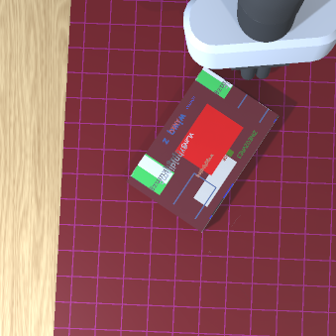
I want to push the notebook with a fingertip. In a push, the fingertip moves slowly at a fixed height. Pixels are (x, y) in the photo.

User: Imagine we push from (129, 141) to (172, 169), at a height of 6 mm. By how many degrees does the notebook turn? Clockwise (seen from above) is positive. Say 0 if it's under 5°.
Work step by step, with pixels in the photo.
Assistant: In the photo, it goes mostly right.
The center of mass is at (202, 149).
The push's line passes below the center of mass.
Pushing right, below the center of mass, turns it counterclockwise.
Answer: -24
